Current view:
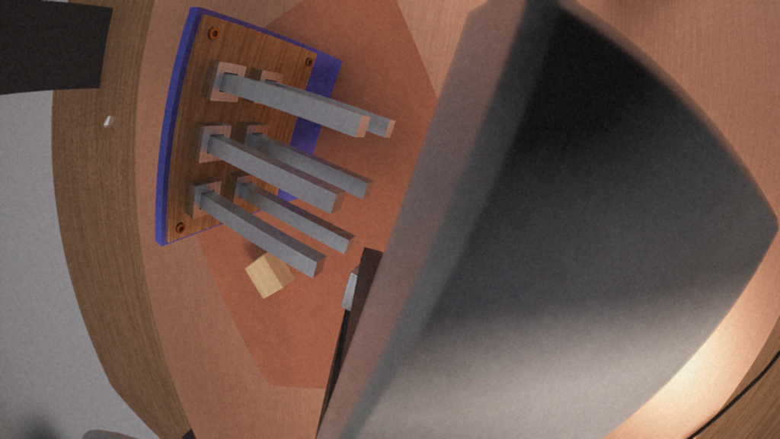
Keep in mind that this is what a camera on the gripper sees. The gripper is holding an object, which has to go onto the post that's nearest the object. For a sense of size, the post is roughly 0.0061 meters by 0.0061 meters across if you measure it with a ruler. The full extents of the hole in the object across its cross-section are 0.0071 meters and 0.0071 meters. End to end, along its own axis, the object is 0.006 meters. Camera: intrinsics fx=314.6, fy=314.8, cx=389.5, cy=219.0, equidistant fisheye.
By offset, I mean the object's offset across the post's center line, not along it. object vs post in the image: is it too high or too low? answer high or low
high
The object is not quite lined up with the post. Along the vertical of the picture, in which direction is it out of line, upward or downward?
Upward
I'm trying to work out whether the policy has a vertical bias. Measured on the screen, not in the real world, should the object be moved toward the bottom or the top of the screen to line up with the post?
Bottom
